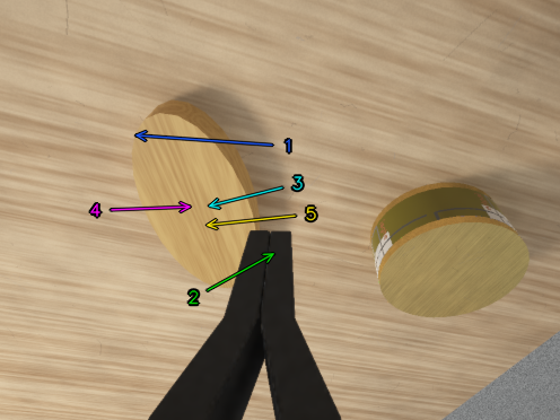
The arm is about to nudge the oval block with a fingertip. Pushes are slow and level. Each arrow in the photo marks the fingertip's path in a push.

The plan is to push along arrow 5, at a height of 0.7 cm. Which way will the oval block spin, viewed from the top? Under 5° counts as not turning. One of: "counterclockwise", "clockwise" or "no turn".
clockwise

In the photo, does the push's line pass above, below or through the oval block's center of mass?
Below it

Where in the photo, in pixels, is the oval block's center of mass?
[204, 208]

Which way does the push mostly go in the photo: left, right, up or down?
left
